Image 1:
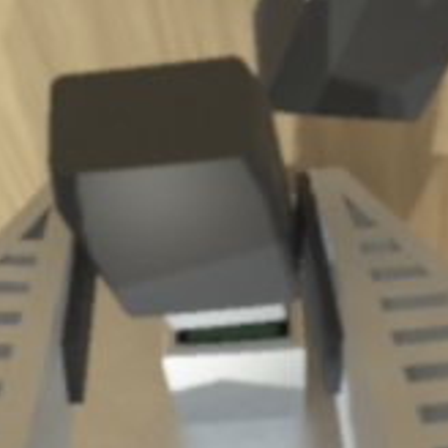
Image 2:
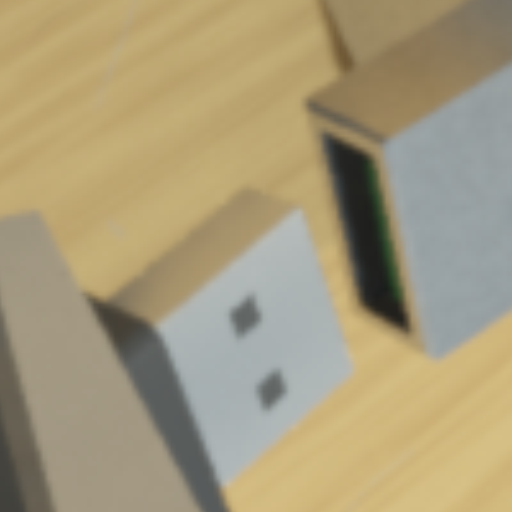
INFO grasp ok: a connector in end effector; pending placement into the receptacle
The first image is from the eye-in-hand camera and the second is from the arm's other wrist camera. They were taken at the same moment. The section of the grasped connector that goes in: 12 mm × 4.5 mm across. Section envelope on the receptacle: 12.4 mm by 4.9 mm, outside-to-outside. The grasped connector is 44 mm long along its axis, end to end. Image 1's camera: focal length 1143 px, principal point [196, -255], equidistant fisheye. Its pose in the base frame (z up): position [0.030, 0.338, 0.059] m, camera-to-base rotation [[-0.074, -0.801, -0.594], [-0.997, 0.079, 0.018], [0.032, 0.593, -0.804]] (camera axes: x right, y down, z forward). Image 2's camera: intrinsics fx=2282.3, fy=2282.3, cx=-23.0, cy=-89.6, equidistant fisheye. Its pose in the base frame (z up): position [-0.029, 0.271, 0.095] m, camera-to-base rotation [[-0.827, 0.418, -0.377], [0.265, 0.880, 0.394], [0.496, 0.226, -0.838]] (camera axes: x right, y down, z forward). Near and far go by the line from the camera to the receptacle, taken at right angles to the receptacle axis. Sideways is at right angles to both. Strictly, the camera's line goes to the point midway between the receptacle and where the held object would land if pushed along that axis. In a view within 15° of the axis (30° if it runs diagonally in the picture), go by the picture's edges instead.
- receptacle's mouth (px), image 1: [231, 322]
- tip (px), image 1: [227, 305]
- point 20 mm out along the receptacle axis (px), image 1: [221, 236]
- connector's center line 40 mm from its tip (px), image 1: [157, 138]
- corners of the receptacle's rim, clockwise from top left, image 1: [173, 306], [288, 298], [291, 338], [174, 346]
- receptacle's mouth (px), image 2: [366, 234]
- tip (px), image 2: [302, 278]
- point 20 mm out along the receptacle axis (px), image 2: [73, 415]
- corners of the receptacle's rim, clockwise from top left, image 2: [317, 127], [374, 155], [414, 338], [359, 307]
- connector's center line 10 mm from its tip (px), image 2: [173, 389]
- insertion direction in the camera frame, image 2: [0.83, -0.42, 0.38]
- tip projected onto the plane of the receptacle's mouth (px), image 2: [367, 237]
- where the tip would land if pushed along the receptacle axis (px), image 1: [230, 323]
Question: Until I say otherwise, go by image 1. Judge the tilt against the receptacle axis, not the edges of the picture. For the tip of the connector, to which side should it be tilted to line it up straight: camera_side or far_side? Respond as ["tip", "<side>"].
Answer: ["tip", "camera_side"]
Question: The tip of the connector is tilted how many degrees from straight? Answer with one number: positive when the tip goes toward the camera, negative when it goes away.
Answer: -6°
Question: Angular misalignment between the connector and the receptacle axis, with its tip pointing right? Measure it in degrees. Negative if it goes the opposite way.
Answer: 5
